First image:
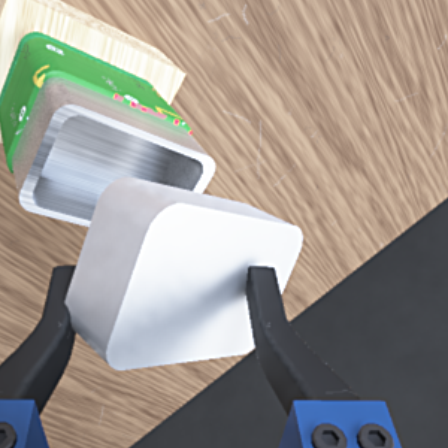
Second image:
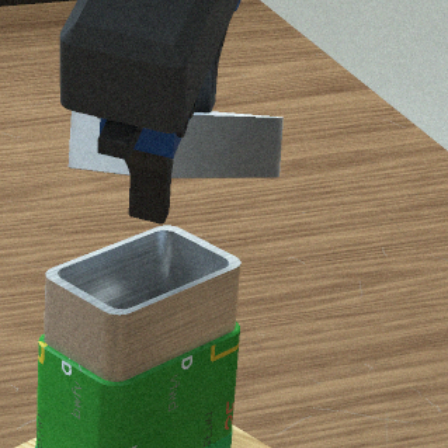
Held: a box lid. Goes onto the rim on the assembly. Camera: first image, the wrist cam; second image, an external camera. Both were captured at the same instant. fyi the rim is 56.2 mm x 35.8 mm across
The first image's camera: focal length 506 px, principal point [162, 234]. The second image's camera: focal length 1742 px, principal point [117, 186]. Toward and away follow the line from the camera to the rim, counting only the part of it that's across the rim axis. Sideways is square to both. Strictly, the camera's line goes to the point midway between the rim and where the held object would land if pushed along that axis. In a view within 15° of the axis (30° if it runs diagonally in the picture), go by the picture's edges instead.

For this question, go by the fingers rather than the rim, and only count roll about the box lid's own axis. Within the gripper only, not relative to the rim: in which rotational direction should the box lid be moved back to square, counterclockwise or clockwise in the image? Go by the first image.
Counterclockwise
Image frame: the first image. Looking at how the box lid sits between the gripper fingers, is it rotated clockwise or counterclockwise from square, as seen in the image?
Clockwise
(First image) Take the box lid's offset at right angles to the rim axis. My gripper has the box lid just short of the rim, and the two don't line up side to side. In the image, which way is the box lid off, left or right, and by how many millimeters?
Right, 1 mm
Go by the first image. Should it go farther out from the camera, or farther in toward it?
Farther in toward the camera, 8 mm.
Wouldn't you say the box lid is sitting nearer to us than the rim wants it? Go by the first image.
No
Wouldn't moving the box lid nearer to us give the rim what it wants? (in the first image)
Yes
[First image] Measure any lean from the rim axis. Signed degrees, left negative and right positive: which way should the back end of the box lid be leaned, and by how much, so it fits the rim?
-21°
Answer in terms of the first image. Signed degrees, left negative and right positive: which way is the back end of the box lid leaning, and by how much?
+21°
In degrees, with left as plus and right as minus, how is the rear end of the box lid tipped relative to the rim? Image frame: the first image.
-21°
